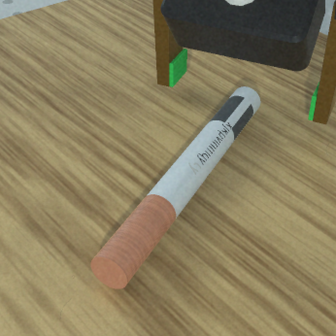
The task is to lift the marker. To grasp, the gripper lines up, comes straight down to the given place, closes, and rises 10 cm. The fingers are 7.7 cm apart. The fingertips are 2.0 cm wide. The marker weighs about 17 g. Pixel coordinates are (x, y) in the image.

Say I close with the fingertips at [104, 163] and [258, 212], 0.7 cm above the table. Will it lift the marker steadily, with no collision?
Yes.
